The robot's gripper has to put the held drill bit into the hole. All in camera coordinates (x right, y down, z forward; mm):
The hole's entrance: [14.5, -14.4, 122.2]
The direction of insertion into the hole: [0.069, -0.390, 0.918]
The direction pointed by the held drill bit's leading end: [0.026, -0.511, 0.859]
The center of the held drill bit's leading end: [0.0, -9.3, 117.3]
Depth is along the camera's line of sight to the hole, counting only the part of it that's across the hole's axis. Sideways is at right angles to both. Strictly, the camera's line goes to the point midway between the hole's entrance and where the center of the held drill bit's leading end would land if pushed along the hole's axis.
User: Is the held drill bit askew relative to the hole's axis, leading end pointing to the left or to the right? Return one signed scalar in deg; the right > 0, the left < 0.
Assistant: -3
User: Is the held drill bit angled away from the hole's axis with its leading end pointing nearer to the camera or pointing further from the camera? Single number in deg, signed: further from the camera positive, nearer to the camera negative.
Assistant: -8
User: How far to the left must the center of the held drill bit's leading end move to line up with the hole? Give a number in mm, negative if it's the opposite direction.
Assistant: -14.0
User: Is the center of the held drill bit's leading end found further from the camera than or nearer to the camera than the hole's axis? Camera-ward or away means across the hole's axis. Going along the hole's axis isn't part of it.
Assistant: further
